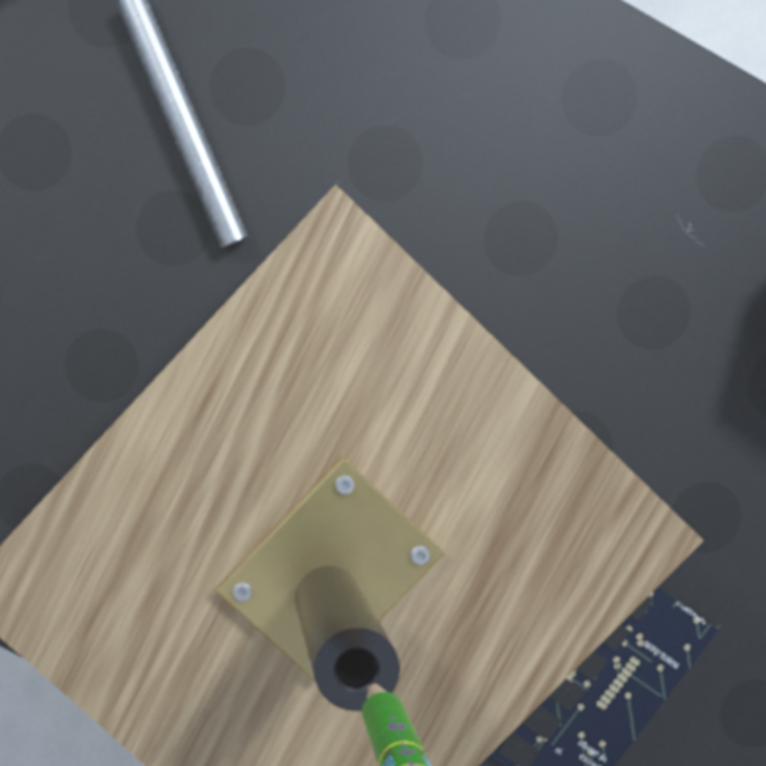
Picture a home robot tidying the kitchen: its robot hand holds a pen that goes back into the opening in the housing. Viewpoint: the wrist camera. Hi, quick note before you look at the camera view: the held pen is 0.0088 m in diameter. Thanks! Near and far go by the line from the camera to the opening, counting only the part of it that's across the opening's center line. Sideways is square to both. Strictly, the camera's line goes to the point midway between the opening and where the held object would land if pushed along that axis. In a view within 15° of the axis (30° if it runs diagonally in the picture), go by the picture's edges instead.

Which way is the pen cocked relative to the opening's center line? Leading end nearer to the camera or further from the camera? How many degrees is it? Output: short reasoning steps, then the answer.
Leading end at [371, 683]
30 mm back along its center line: [395, 743]
If it were straight, that would be at [399, 746]
The difference has a component of 4.4 px nearer to the camera
At about 5.14 px/mm, that's 4.4 / 5.14 = 0.9 mm
Its tail end leans asin(0.9 / 30) = 2° that way, so its leading end points further from the camera
=> 2 degrees further
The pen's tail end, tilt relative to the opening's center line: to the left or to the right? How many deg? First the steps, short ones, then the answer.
Leading end at [371, 683]
30 mm back along its center line: [395, 743]
If it were straight, that would be at [399, 746]
The difference has a component of 2.1 px to the left
At about 5.37 px/mm, that's 2.1 / 5.37 = 0.4 mm
Its tail end leans asin(0.4 / 30) = 1° that way, so its leading end points to the right
=> 1 degree left
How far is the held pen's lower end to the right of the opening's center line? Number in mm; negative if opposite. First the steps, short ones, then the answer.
Leading end at [371, 683], opening at [356, 669]
Gap along the axis ≈ 7.9 mm
Pushed straight in, it lands at [366, 669]
Its miss has a component of 8.6 px to the right
Scale that way ≈ 4.36 px/mm
Offset = 8.6 / 4.36 = 2.0 mm
=> 2.0
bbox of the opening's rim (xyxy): [336, 649, 377, 689]
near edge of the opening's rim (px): [349, 651]
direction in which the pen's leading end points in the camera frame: [0.02, -0.07, 1.00]
